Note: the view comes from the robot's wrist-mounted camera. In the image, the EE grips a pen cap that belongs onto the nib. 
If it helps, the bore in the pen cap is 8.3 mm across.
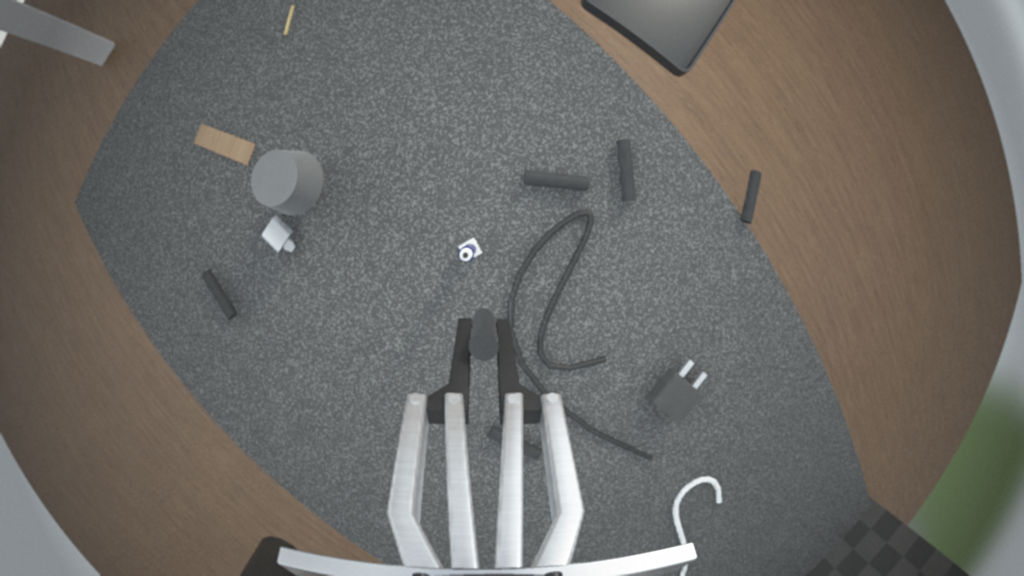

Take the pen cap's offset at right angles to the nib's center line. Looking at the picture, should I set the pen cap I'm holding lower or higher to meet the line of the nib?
higher

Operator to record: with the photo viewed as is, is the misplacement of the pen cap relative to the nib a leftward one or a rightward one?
Rightward
